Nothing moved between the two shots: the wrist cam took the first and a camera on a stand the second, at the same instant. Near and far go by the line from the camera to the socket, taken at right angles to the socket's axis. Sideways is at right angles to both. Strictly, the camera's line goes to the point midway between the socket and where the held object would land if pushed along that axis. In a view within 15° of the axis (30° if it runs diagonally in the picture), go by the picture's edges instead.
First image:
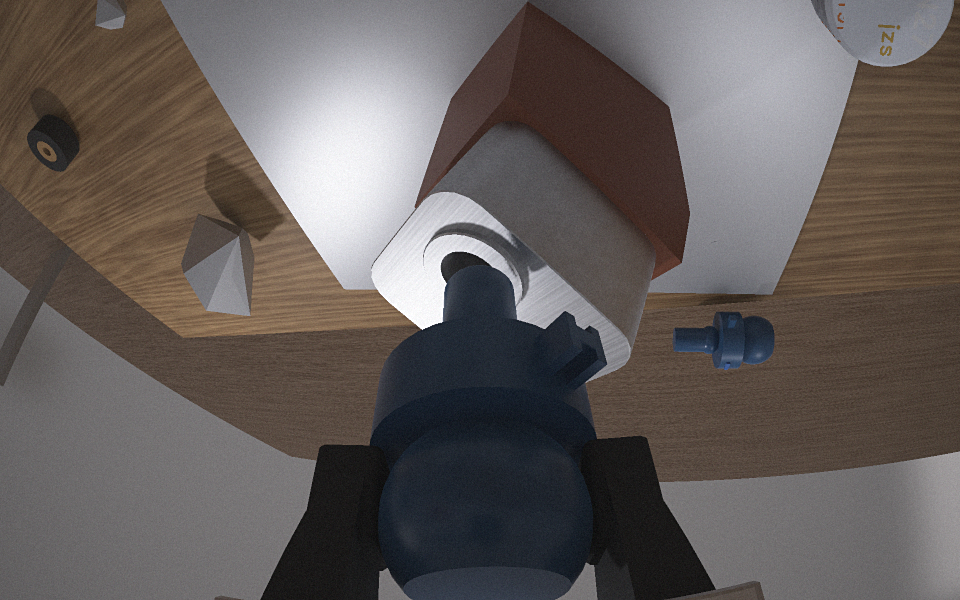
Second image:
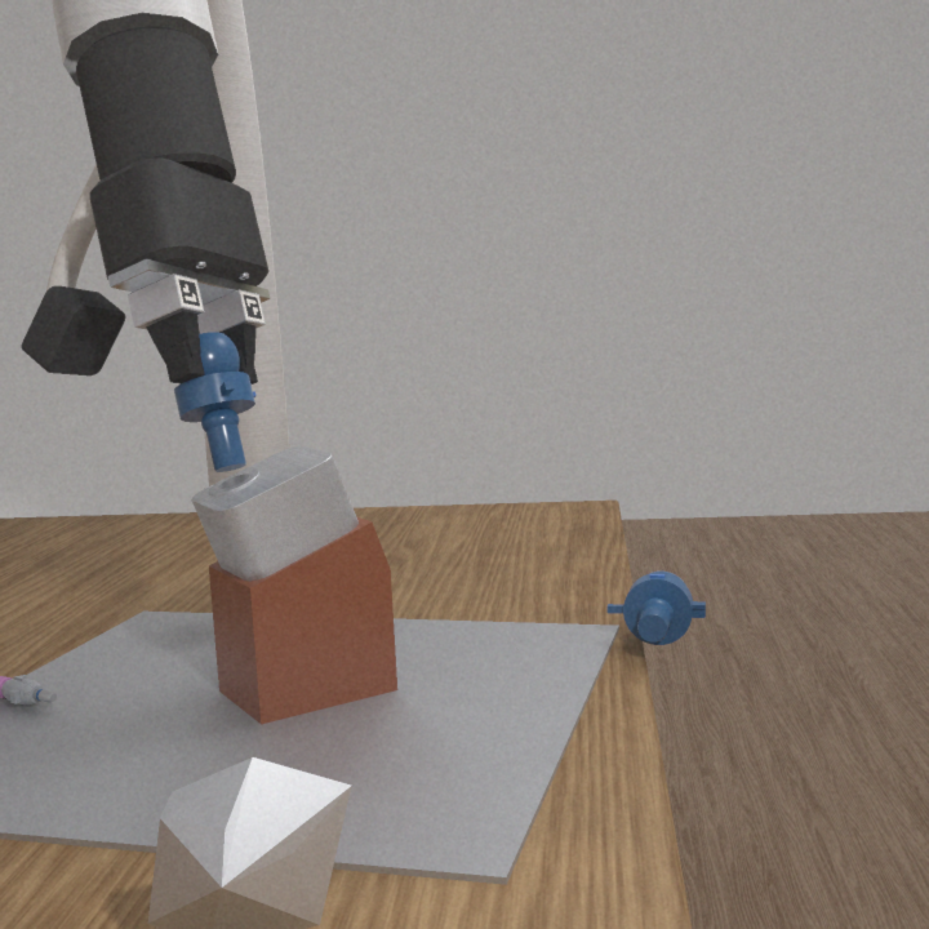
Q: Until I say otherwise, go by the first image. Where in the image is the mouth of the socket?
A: (470, 278)
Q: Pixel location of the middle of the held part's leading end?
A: (479, 292)
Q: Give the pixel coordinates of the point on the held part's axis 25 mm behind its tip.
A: (481, 376)
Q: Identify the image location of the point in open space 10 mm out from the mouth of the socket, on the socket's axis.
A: (451, 306)
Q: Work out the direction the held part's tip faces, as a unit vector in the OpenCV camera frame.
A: [-0.02, -0.64, 0.77]
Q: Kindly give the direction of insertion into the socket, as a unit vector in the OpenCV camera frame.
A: [0.41, -0.67, 0.62]
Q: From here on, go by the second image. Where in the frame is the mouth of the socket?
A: (233, 481)
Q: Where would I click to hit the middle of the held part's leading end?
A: (230, 468)
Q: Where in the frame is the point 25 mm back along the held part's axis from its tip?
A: (219, 419)
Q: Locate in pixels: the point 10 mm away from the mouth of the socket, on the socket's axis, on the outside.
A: (226, 462)
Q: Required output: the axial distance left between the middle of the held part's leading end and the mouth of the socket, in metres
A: 0.0055
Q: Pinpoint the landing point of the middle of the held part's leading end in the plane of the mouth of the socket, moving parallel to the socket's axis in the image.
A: (235, 478)
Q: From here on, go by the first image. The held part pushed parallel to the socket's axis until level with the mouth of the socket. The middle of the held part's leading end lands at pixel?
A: (488, 276)
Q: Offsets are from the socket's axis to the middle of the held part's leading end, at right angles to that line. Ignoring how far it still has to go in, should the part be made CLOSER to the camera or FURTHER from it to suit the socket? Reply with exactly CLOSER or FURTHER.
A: FURTHER
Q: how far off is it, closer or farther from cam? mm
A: closer, 4.1 mm
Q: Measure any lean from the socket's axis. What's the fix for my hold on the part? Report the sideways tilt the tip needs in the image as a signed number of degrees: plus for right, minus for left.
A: 20°
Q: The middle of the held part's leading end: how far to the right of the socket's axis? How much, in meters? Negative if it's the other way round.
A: +0.0035
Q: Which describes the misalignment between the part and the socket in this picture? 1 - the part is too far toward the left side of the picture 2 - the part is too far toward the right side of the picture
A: 2
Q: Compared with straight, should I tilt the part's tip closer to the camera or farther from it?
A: Closer to the camera.
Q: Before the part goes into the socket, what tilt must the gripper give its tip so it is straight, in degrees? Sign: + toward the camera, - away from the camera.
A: +17°
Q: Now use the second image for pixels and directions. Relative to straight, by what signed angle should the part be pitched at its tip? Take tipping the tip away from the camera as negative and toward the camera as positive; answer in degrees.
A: -24°
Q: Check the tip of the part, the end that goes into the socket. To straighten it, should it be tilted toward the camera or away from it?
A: Away from it
